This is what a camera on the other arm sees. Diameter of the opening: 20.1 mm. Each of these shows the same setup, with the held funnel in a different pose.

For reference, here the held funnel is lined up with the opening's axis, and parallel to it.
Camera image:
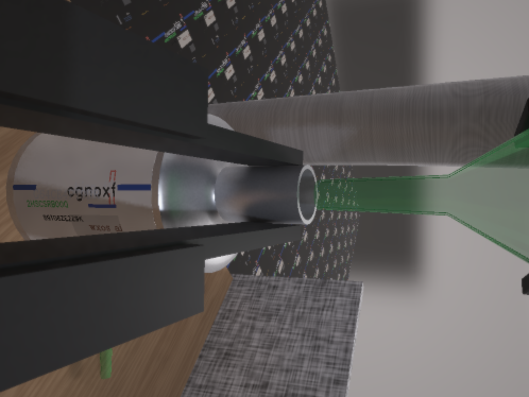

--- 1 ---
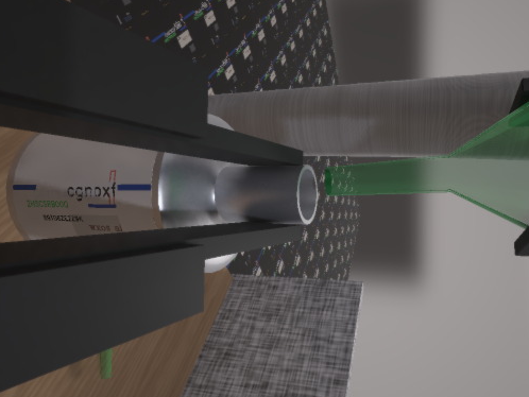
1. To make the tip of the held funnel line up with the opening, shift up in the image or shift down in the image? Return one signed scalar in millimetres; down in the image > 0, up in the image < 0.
5.1

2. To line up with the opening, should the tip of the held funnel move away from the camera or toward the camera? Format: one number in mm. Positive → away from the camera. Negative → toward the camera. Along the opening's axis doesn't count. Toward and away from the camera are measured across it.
-8.6

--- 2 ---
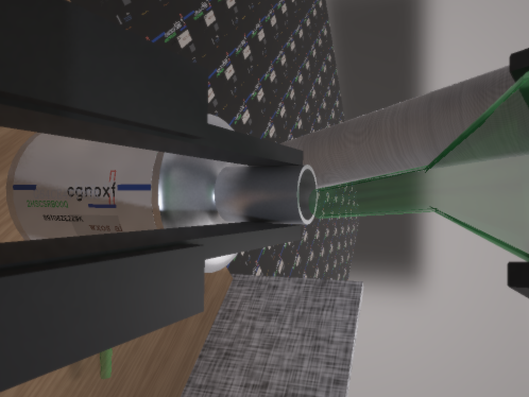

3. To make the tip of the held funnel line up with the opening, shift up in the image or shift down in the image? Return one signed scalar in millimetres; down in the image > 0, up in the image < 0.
-3.5

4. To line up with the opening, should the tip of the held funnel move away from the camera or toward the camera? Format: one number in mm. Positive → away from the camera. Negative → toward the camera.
-0.8

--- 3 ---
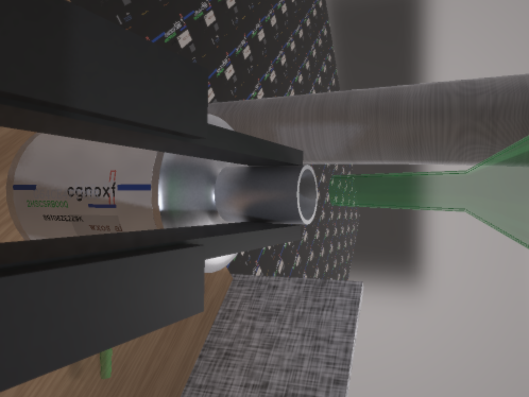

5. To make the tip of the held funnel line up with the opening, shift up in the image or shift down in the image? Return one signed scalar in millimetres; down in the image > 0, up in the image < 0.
1.6

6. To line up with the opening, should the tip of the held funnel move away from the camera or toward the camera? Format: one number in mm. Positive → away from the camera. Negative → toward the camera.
-0.5

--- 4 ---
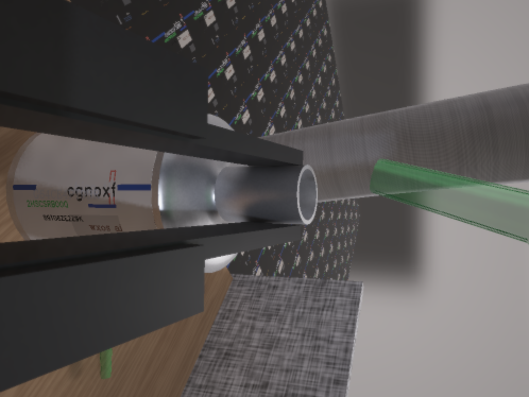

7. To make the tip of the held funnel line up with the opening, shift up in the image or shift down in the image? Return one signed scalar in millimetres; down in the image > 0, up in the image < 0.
6.7

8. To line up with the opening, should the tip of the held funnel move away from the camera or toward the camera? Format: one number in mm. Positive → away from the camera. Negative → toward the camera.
14.9

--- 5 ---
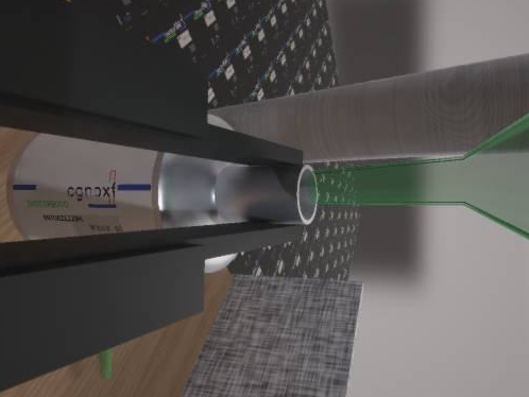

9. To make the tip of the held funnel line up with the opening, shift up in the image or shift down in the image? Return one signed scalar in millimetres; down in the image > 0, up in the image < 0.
2.5

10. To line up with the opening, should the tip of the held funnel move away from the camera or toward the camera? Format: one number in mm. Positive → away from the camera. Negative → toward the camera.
16.2

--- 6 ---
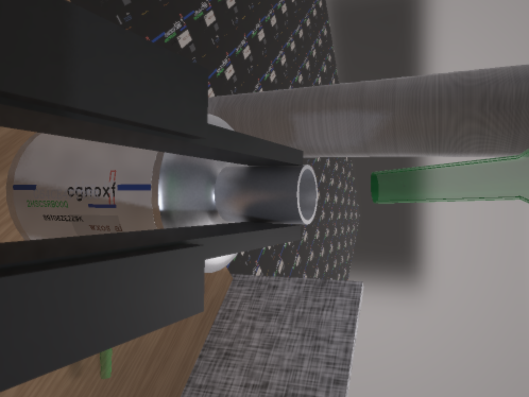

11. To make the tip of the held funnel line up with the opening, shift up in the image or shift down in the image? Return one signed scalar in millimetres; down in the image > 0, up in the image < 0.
2.6

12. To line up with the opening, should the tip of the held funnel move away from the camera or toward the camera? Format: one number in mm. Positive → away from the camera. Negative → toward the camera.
1.9

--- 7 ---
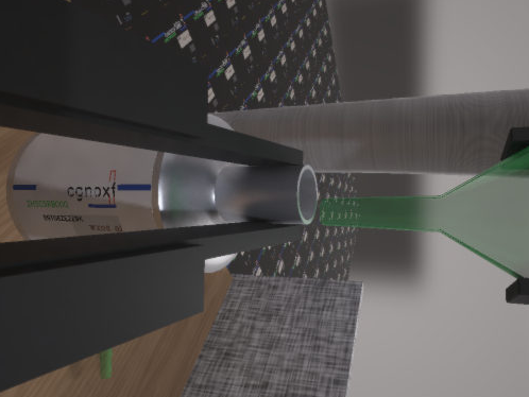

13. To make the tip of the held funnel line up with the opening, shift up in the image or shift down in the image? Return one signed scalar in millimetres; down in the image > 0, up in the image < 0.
-6.9

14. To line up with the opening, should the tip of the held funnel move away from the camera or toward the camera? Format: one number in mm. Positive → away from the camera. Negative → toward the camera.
-14.8
